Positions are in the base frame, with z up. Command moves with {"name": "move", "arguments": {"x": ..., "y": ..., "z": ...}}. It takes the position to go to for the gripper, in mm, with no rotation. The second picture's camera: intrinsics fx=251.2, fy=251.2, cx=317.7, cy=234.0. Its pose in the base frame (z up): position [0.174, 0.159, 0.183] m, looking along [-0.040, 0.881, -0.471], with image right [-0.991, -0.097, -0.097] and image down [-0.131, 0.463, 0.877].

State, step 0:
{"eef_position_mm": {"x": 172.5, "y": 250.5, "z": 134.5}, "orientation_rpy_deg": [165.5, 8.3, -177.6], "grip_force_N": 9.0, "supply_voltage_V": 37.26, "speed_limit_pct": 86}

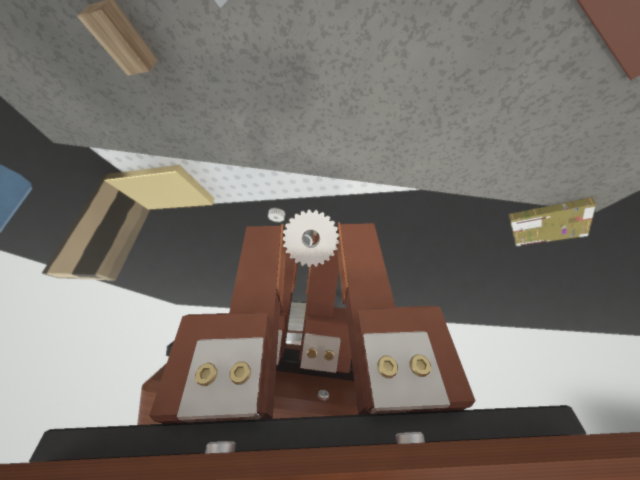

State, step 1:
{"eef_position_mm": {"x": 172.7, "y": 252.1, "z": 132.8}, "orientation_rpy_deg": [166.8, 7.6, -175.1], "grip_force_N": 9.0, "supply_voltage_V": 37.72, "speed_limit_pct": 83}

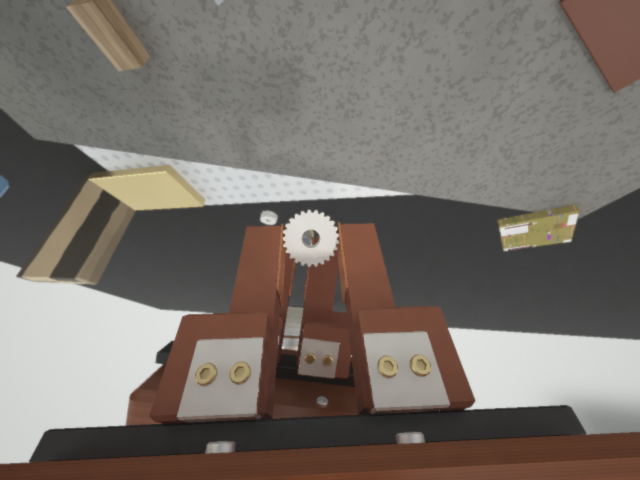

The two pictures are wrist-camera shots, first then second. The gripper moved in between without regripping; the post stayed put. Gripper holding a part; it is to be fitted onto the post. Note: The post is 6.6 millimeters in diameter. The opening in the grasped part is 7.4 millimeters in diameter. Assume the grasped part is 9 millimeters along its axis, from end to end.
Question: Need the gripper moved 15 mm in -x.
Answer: {"name": "move", "arguments": {"x": 157.7, "y": 252.1, "z": 132.8}}

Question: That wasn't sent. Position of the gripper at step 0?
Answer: {"x": 172.5, "y": 250.5, "z": 134.5}

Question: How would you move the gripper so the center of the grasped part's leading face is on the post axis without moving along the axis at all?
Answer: {"name": "move", "arguments": {"x": 175.0, "y": 253.9, "z": 135.7}}
